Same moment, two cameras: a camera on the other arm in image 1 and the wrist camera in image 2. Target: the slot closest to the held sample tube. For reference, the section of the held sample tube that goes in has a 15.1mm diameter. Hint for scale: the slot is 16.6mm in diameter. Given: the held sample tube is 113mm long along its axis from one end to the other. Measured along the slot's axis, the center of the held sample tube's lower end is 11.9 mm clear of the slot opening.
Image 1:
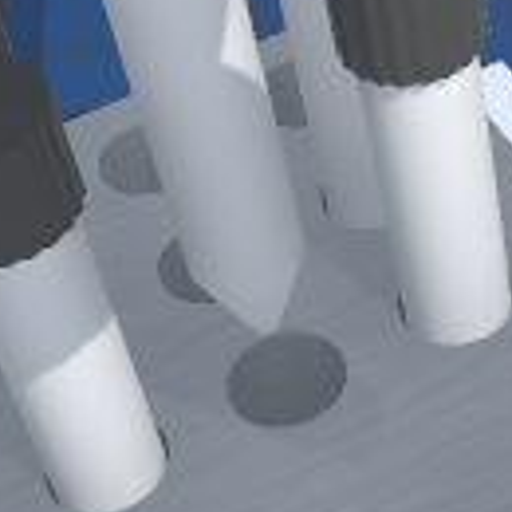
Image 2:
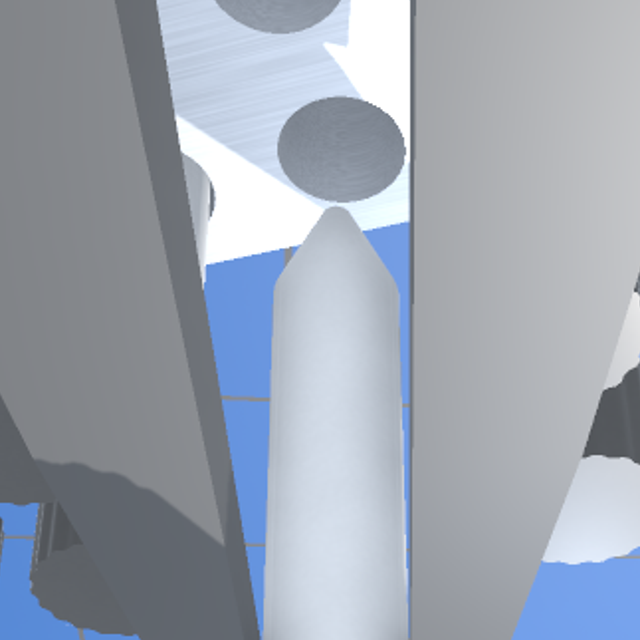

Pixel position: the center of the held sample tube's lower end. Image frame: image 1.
(265, 323)
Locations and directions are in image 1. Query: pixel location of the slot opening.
(286, 378)
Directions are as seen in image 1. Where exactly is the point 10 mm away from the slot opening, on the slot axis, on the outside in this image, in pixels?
(273, 330)
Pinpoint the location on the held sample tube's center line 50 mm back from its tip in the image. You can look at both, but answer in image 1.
(183, 29)
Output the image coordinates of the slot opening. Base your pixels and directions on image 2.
(341, 151)
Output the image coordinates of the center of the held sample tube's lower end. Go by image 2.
(336, 218)
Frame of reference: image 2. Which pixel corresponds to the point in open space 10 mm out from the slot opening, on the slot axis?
(341, 206)
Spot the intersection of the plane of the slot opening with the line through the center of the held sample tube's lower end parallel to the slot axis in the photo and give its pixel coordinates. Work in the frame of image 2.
(336, 152)
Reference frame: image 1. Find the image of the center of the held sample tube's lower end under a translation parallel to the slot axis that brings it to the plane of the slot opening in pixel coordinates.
(281, 380)
